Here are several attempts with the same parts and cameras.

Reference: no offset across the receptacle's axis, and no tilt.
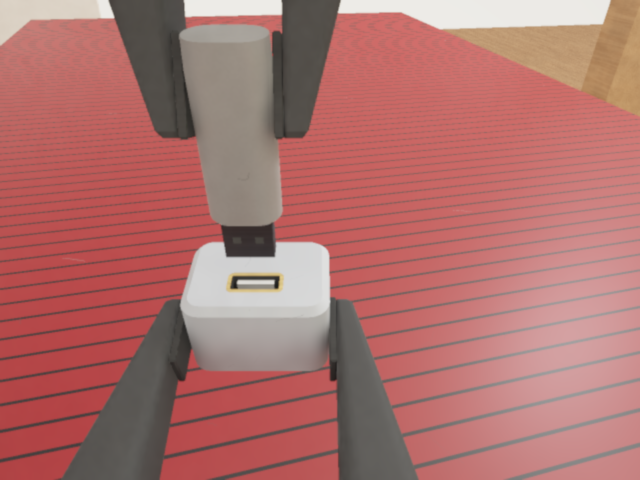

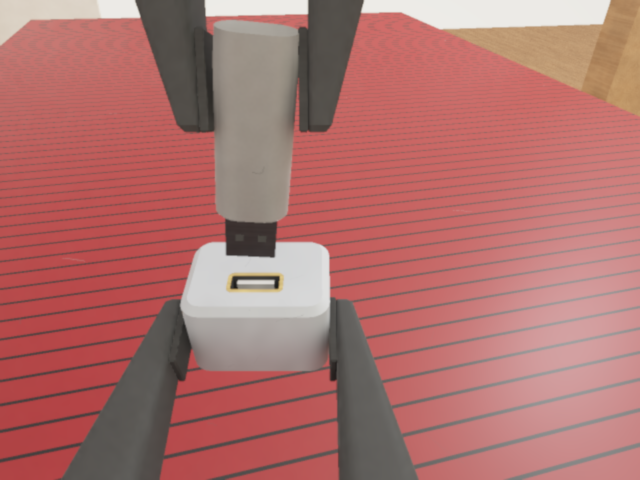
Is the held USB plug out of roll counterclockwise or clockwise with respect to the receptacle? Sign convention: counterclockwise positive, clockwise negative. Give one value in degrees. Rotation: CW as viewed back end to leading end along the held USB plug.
3

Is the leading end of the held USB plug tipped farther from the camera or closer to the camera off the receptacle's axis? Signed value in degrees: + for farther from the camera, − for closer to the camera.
-4

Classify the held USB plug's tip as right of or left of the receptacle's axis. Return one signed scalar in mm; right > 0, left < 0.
-0.2

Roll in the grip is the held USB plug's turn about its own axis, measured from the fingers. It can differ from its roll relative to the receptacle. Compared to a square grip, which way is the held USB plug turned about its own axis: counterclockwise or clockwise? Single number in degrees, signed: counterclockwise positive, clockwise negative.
4

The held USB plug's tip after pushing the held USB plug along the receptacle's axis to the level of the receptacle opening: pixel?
[254, 282]

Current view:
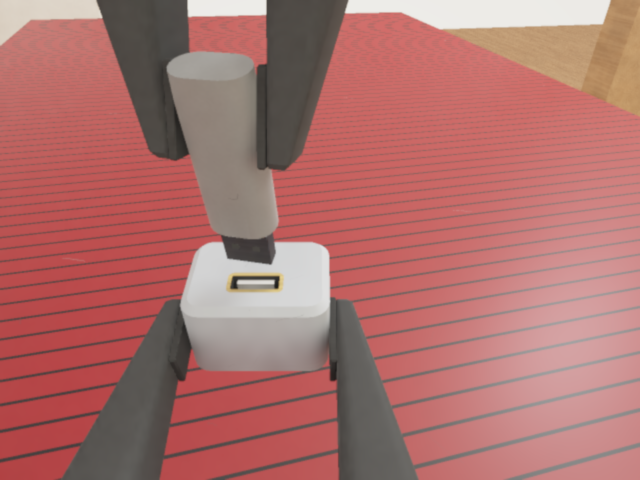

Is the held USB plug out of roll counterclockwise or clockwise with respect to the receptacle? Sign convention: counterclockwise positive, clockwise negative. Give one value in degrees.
-12

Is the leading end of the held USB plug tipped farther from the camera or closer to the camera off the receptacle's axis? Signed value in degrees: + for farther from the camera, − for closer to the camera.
6

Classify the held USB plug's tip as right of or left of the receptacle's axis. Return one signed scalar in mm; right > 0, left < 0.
0.0

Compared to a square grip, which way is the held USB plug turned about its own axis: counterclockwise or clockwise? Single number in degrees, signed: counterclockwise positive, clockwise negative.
0

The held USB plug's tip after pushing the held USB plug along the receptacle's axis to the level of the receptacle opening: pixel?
[254, 273]
